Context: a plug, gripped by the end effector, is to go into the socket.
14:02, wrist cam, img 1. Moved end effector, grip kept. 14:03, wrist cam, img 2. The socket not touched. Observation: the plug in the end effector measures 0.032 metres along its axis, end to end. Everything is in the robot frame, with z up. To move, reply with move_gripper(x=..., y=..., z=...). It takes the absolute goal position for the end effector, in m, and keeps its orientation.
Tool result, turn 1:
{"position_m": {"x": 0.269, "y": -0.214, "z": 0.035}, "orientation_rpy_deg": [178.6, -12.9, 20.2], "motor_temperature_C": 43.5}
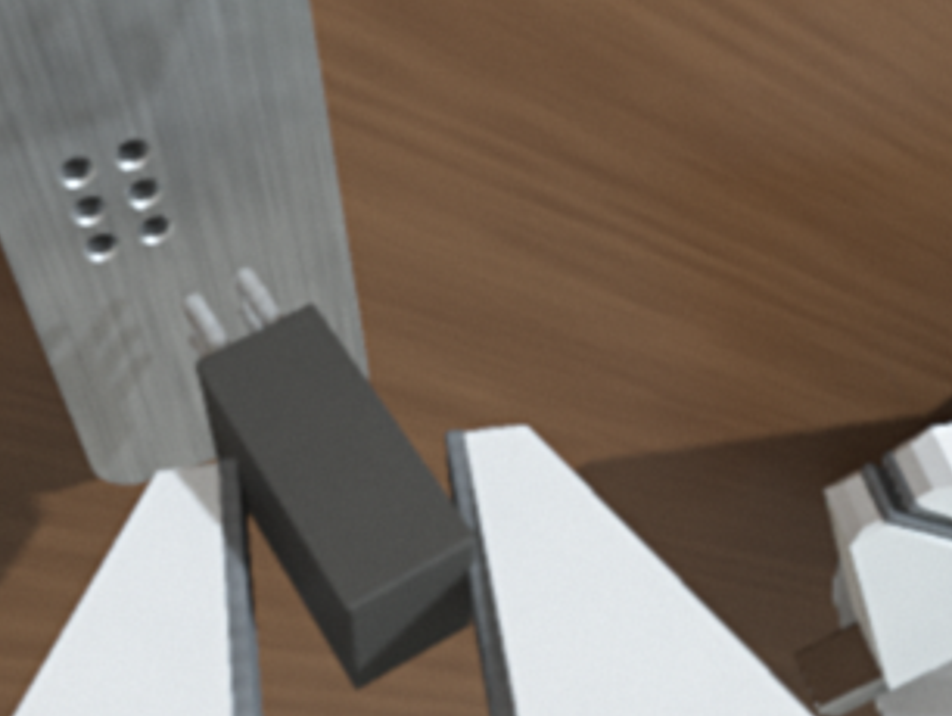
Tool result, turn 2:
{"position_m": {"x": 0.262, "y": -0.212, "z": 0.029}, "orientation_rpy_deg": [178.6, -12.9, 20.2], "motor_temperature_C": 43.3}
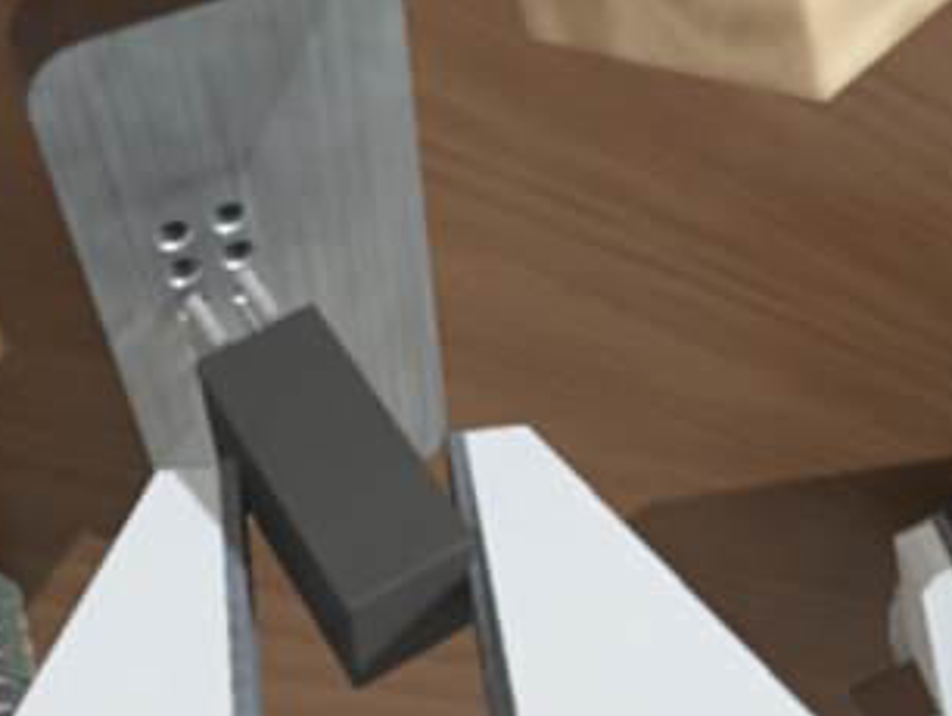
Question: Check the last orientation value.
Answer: [178.6, -12.9, 20.2]
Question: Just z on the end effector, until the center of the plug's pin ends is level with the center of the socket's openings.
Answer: move_gripper(x=0.262, y=-0.212, z=0.025)
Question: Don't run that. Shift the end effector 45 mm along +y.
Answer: move_gripper(x=0.262, y=-0.167, z=0.029)
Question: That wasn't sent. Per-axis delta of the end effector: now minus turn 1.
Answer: {"x": -0.007, "y": 0.002, "z": -0.006}
